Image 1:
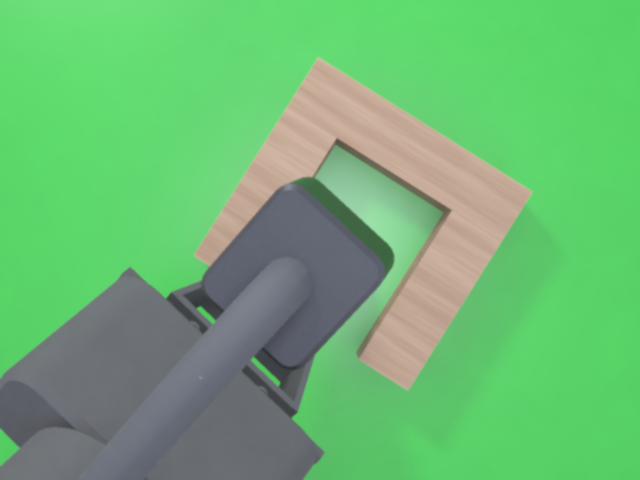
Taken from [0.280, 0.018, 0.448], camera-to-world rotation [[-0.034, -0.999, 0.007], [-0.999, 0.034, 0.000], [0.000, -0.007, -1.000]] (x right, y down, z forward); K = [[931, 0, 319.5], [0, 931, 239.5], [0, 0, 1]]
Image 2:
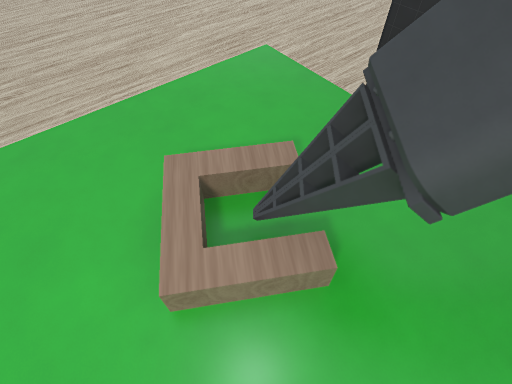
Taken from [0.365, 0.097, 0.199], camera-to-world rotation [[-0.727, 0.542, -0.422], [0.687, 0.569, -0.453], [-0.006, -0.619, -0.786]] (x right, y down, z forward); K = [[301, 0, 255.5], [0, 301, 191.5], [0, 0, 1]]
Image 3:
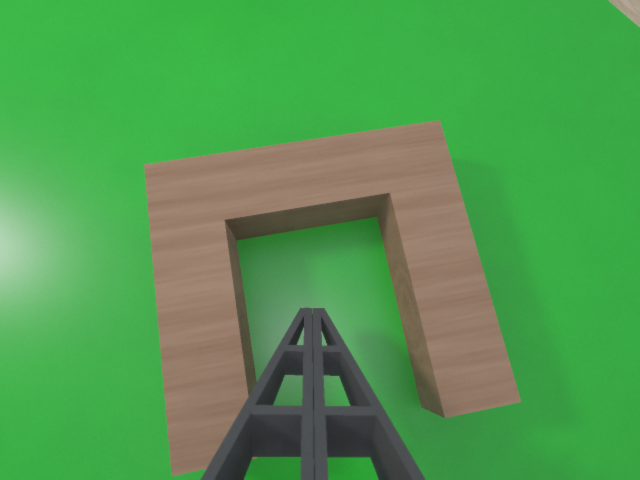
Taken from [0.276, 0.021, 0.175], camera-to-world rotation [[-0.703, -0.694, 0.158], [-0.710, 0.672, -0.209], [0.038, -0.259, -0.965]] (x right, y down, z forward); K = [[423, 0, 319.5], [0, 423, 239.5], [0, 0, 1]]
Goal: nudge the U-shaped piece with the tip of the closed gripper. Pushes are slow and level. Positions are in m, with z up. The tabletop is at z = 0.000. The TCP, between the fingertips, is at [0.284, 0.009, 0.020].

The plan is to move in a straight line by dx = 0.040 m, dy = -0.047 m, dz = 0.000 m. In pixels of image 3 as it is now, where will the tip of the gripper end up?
[325, 157]

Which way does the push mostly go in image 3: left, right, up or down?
up

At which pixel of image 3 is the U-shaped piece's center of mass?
[316, 260]

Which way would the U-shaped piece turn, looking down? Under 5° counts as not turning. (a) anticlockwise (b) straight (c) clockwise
b

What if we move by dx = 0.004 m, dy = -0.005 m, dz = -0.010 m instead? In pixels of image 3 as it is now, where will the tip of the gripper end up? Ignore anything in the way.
[314, 298]

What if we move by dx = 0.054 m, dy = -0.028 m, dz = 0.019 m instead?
[262, 140]

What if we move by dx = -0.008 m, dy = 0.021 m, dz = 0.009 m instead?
[283, 374]
